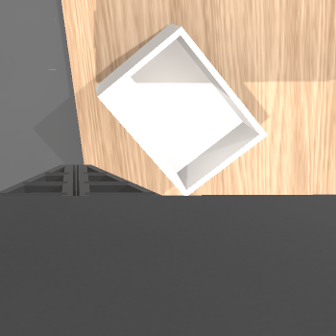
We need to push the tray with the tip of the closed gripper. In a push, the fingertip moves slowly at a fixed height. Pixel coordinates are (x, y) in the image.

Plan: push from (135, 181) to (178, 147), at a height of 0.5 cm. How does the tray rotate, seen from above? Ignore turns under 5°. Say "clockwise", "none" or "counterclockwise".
counterclockwise
